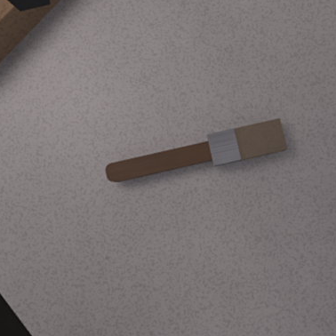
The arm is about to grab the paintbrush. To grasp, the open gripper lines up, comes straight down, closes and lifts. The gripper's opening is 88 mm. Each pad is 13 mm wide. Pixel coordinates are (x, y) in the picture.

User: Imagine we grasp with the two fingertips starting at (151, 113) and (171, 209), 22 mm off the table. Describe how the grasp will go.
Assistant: The fingers miss it, and close on air.
